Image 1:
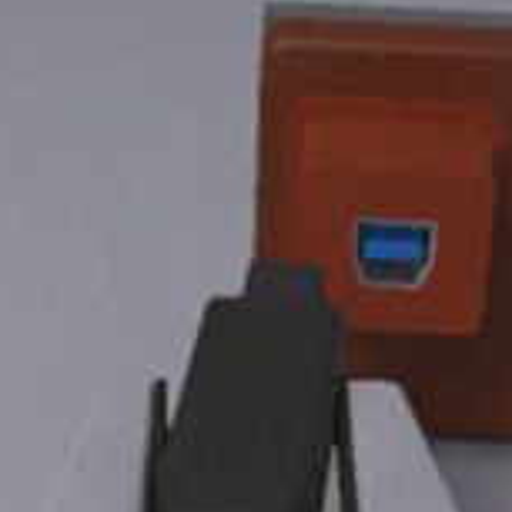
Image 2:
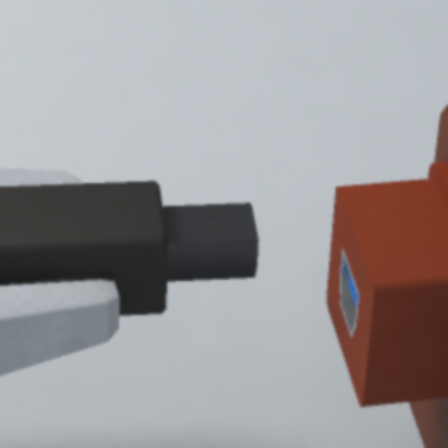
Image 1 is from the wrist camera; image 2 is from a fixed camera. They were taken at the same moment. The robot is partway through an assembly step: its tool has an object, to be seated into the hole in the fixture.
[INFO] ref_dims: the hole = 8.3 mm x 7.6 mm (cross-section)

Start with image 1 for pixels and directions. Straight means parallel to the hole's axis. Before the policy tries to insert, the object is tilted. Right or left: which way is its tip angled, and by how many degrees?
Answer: Right, 4 degrees

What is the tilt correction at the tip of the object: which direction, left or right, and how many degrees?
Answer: Left, 4°

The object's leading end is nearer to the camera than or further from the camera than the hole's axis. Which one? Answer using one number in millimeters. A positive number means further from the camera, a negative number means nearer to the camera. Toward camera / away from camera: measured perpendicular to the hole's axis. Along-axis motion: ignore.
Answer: -0.9
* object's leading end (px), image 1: (287, 289)
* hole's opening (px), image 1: (393, 253)
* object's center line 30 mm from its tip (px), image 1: (252, 449)
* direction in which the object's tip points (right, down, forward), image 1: [0.11, -0.52, 0.85]
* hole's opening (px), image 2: (348, 296)
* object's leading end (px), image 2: (254, 242)
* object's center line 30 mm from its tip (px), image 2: (23, 252)
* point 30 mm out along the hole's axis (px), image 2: (115, 319)
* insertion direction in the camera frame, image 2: [0.97, -0.09, 0.22]
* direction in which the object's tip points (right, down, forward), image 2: [0.99, -0.04, 0.16]
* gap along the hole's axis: 10.1 mm
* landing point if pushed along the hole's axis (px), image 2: (329, 236)
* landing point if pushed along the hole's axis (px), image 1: (290, 244)
